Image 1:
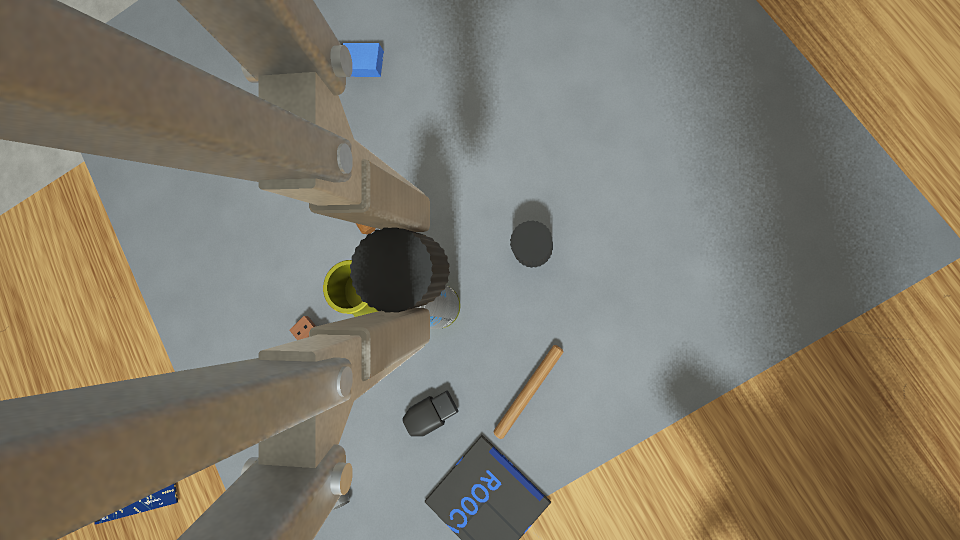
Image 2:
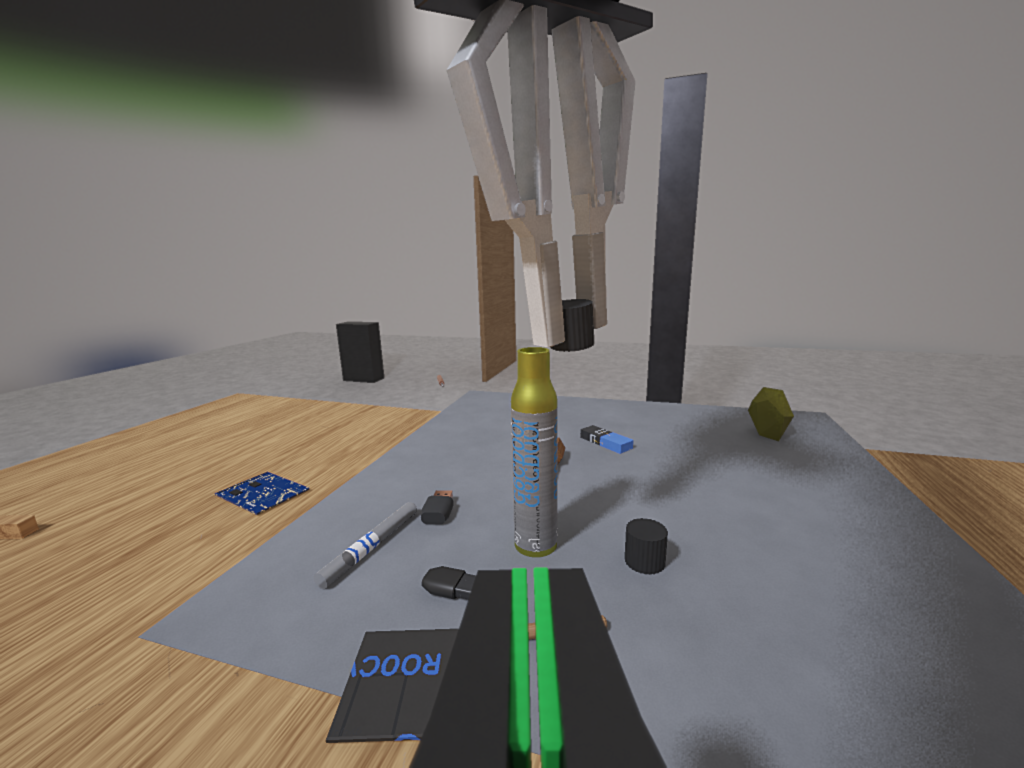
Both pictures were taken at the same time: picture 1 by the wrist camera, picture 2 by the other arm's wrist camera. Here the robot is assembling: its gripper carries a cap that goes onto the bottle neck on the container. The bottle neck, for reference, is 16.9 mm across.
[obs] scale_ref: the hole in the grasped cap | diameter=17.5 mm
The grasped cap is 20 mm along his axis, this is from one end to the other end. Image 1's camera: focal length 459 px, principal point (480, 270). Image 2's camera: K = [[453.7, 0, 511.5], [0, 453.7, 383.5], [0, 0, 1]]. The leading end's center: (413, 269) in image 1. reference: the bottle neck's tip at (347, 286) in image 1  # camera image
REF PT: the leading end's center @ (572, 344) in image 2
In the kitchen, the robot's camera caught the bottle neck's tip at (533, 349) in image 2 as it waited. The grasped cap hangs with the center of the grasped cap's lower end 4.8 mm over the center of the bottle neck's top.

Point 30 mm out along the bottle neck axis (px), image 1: (295, 274)
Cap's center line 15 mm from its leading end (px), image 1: (397, 269)
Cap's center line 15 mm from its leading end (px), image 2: (570, 314)
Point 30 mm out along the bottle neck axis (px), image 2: (532, 291)
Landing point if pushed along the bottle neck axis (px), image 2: (572, 354)
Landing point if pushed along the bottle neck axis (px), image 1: (418, 272)

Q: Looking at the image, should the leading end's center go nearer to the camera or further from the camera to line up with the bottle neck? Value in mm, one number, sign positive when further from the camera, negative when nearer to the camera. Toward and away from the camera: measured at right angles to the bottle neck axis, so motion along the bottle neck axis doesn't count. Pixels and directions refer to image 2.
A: 12.3

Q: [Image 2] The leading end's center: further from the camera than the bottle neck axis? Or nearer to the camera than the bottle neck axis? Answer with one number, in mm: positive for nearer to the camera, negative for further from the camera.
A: 12.3

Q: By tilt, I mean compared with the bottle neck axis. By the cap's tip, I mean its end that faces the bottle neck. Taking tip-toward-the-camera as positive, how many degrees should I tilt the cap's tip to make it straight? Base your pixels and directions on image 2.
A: 6 degrees

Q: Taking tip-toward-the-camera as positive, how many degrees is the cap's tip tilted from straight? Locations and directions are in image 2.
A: -6 degrees

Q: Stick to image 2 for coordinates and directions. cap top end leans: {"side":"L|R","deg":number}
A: {"side":"L","deg":5}

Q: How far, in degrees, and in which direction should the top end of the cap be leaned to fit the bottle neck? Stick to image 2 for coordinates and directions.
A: 5° to the right
